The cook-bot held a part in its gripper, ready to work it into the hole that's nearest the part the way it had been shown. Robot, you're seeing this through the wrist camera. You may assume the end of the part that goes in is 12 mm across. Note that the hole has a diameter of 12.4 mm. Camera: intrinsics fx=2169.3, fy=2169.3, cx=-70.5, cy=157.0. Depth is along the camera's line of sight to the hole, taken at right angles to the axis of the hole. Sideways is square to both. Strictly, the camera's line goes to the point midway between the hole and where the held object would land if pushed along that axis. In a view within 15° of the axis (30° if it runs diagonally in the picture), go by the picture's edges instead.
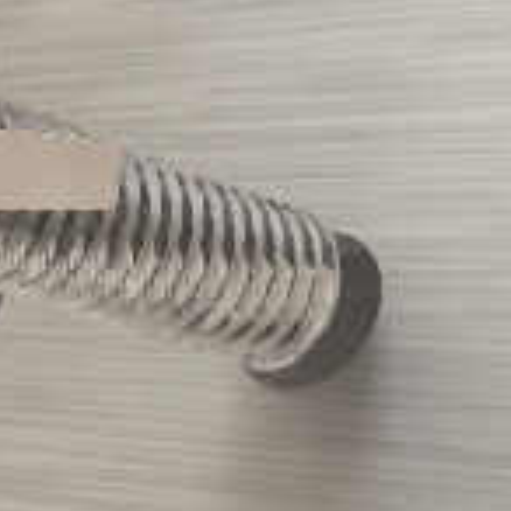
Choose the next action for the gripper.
Tilt the part's tail end 14° toward the top of the picture, pivoting on its leading end. Then guide it straight in.
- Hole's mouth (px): (306, 309)
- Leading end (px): (282, 290)
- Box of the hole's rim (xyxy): [233, 232, 381, 389]
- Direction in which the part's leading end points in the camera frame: [0.79, 0.27, 0.55]
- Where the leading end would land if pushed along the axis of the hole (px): (308, 310)
